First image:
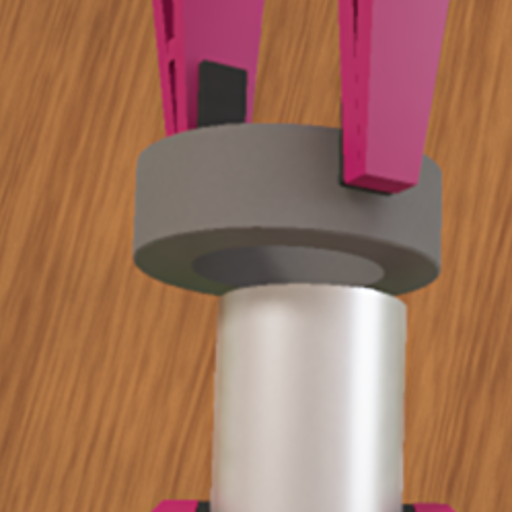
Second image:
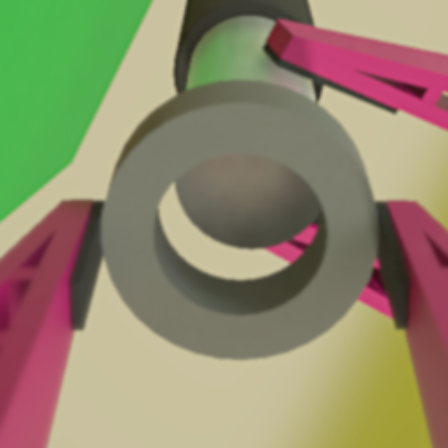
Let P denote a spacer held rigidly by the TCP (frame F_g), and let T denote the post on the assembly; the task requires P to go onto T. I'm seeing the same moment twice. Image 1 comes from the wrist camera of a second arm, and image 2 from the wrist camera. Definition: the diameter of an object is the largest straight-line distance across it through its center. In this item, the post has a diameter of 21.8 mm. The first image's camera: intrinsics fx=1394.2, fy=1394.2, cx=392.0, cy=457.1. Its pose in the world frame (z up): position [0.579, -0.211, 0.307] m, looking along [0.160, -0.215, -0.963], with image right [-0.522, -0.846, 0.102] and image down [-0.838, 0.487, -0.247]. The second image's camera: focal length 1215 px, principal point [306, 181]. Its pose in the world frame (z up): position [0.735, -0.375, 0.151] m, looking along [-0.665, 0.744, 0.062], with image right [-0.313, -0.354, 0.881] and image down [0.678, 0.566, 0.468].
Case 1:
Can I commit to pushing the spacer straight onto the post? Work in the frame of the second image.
Not yet. Move the spacer 2 mm to the right and 2 mm toward the viewer. Then push it straight on.
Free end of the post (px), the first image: [312, 305]
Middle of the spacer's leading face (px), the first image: [287, 270]
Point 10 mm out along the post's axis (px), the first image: [314, 221]
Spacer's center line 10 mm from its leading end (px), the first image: [290, 186]
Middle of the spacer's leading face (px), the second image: [240, 204]
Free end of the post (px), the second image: [252, 177]
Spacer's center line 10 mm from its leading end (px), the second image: [240, 232]
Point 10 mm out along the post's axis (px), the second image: [253, 203]
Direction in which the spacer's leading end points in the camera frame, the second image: [-0.05, -0.34, 0.94]
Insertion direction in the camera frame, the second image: [-0.05, -0.34, 0.94]
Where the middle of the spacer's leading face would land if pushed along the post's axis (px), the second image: [240, 194]
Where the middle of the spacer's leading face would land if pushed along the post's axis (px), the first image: [286, 305]
